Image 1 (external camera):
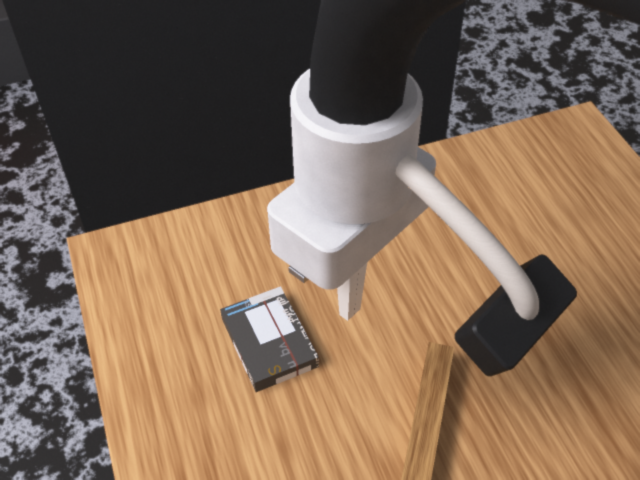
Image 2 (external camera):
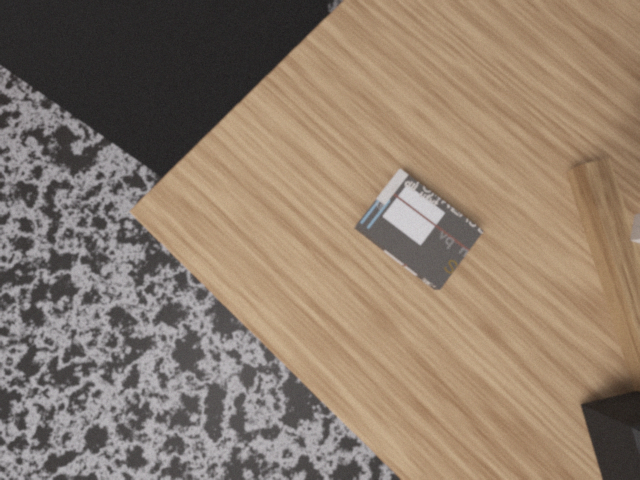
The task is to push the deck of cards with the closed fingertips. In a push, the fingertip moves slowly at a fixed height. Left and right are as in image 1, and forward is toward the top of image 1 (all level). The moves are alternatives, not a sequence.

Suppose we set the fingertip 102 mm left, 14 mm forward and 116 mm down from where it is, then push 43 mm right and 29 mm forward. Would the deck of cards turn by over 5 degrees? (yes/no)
yes

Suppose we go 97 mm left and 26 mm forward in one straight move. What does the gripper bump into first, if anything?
Nothing

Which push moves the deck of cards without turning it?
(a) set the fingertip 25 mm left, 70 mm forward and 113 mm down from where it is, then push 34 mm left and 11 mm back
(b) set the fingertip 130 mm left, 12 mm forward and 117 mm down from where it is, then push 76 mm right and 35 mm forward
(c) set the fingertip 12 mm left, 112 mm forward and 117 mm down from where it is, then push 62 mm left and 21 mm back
(a)

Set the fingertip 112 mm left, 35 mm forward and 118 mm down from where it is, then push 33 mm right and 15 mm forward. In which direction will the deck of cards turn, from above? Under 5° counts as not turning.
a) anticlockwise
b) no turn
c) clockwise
b

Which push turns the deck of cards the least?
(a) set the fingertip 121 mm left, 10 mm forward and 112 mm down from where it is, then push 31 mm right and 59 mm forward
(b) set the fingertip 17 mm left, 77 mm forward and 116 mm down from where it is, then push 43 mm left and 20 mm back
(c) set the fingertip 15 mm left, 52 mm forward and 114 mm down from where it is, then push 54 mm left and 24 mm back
(b)

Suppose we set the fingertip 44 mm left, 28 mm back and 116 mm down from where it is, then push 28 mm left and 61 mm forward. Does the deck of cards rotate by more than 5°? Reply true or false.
true

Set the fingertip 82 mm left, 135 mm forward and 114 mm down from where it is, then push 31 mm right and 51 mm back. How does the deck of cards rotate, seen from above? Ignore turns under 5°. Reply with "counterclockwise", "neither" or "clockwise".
clockwise

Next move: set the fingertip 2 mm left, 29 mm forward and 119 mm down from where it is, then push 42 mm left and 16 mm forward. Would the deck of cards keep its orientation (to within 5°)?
No

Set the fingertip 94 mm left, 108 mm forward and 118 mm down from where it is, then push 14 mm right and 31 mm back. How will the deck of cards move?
It slides along with almost no turn.

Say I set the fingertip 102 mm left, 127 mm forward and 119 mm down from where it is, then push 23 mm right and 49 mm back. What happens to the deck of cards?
It slides along with almost no turn.

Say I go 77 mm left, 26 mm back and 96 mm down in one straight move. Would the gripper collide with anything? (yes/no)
no
